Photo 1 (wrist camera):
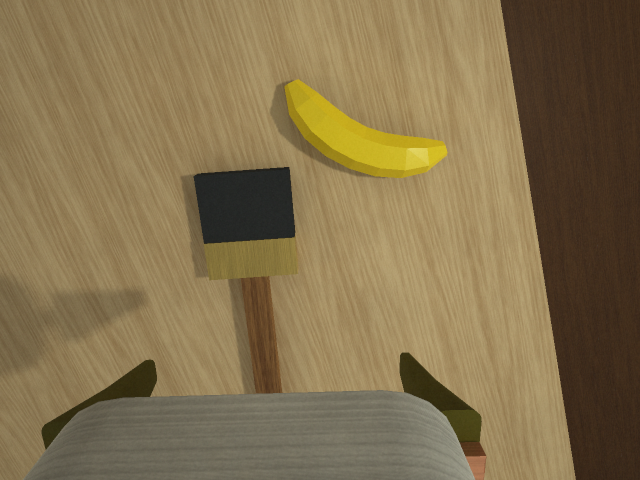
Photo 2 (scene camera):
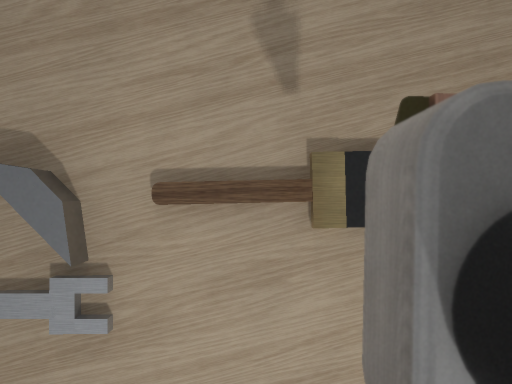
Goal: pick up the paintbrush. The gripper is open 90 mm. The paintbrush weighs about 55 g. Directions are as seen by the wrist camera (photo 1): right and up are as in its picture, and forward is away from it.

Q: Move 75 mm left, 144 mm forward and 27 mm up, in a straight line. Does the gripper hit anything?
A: Yes.

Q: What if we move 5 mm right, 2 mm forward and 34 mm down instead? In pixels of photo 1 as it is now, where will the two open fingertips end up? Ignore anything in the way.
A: [170, 461] and [411, 454]

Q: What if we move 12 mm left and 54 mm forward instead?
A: [173, 337] and [356, 332]

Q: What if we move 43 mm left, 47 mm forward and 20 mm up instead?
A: [102, 299] and [292, 294]
